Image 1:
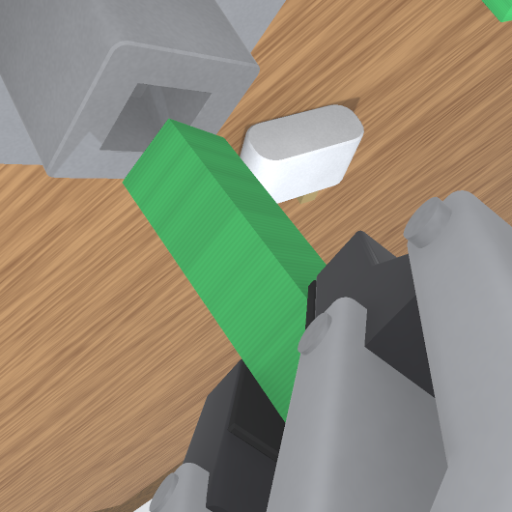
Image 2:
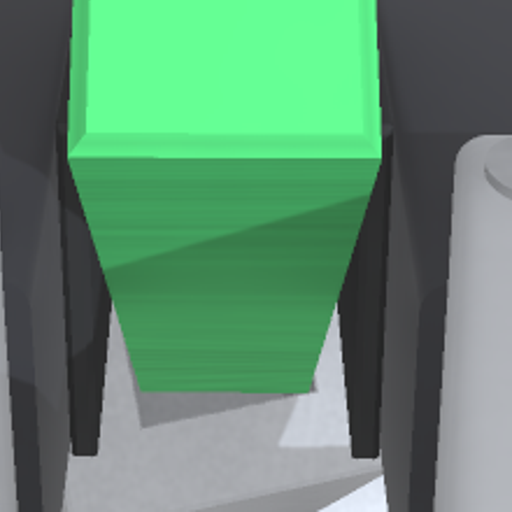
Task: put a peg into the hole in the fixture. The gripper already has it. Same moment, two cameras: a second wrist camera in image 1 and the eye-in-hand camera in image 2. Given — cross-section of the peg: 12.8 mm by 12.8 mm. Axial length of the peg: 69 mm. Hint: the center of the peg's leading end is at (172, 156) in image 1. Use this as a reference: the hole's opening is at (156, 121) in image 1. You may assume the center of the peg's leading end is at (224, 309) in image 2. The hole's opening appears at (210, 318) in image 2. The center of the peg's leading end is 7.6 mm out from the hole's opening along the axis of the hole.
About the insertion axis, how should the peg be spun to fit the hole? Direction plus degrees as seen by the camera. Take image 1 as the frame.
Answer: CCW 12.8°
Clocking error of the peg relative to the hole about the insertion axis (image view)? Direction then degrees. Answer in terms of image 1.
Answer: CW 12.8 deg
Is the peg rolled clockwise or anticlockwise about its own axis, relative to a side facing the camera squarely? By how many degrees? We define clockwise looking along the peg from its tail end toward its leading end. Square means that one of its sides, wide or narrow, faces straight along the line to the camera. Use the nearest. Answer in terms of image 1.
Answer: anticlockwise, 26.1°
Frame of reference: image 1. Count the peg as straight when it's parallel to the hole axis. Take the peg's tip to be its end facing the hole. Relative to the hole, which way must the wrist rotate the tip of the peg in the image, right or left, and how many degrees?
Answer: Right, 5.8 degrees
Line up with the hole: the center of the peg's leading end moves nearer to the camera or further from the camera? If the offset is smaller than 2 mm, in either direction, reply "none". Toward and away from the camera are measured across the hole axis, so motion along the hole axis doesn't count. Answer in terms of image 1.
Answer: none
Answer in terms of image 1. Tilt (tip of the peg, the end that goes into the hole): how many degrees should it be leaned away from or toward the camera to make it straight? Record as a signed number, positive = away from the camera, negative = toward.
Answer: -5.1°
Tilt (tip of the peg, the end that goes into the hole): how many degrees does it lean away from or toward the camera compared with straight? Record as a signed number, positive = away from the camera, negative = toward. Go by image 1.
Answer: 5.1°
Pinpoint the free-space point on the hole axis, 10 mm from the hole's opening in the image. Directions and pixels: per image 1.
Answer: (182, 168)
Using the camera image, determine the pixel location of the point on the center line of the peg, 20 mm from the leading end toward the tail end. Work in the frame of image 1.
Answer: (237, 244)
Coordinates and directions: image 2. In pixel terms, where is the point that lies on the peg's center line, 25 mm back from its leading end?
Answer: (224, 238)
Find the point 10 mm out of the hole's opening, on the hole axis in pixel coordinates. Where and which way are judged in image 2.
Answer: (226, 292)
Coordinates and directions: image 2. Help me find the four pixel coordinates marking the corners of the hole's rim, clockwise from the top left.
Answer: (107, 248), (274, 217), (316, 389), (142, 426)
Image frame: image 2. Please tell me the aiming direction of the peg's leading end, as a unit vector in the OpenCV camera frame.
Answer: [0.03, 0.41, 0.91]
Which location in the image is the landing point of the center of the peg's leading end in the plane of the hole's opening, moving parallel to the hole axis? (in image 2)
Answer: (212, 328)
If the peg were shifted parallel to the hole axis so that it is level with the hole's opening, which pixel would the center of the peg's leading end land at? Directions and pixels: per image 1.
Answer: (152, 121)
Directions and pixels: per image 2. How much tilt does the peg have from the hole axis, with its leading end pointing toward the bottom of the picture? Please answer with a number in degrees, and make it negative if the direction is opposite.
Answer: -1.4
